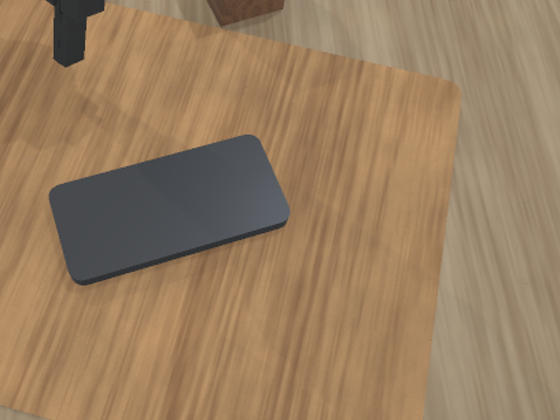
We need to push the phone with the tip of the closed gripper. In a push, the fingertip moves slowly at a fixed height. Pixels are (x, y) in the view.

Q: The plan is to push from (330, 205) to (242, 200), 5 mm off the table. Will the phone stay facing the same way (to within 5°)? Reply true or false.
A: true
